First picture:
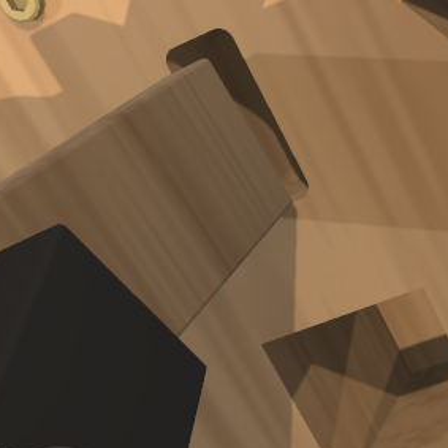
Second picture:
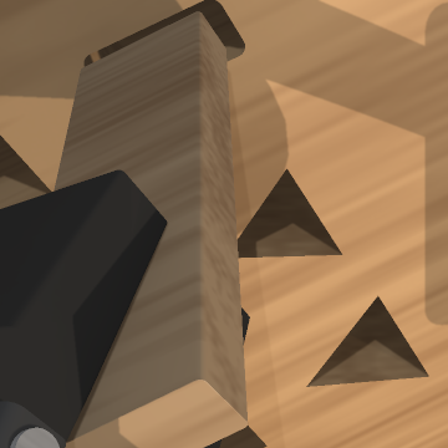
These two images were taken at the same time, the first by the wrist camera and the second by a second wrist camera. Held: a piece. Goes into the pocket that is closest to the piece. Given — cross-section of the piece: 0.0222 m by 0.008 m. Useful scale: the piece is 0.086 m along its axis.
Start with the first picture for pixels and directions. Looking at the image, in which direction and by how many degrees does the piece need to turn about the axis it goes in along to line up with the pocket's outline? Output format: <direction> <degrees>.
clockwise 2
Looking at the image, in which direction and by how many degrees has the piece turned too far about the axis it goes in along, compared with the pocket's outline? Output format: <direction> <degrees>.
counterclockwise 2
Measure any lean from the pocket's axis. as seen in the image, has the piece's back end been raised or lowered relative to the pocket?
it's been lowered.
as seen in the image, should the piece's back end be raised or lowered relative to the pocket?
it should be raised.
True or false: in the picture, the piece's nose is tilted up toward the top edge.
True
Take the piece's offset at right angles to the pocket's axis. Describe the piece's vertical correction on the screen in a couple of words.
Move it up
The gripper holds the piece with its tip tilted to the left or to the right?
The tip is tilted to the left.
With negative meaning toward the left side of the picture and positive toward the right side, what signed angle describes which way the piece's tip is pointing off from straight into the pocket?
-2°
